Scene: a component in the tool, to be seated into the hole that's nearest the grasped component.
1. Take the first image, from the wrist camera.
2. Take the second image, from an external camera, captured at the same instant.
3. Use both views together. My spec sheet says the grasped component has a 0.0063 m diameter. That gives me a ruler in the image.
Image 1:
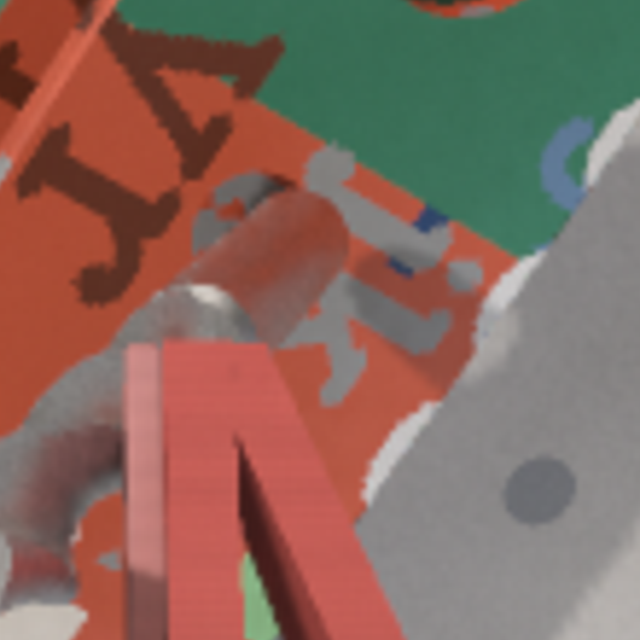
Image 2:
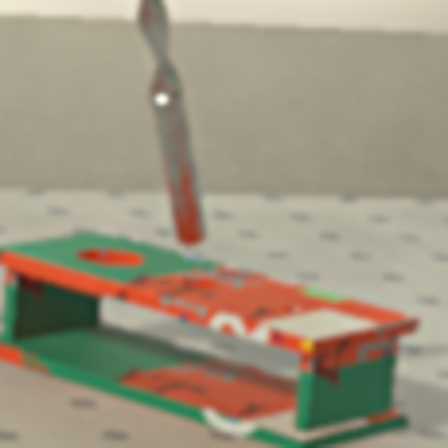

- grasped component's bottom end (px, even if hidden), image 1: (298, 239)
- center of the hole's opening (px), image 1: (254, 233)
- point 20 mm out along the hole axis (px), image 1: (340, 348)
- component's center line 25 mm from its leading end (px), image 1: (227, 313)
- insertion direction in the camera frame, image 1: [-0.18, -0.37, 0.91]
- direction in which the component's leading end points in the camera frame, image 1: [0.23, -0.19, 0.95]
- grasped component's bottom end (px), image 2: (192, 239)
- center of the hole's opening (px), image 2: (200, 282)
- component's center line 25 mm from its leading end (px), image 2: (173, 134)
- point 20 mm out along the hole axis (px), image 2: (209, 184)
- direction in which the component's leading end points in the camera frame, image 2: [0.14, 0.77, 0.62]
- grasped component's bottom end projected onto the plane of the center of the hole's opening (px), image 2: (188, 280)
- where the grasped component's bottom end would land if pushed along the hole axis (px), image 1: (263, 195)

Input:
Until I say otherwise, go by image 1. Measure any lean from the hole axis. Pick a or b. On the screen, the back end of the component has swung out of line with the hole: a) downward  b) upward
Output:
b

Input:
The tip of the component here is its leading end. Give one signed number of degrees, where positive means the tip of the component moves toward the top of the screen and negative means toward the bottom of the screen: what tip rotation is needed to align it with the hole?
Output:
10

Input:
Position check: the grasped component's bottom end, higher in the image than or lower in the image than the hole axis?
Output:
higher

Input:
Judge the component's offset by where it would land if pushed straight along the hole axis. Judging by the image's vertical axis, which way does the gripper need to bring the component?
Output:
Down

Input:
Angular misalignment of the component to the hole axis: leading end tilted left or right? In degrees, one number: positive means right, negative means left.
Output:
24

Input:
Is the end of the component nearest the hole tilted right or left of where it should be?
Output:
right
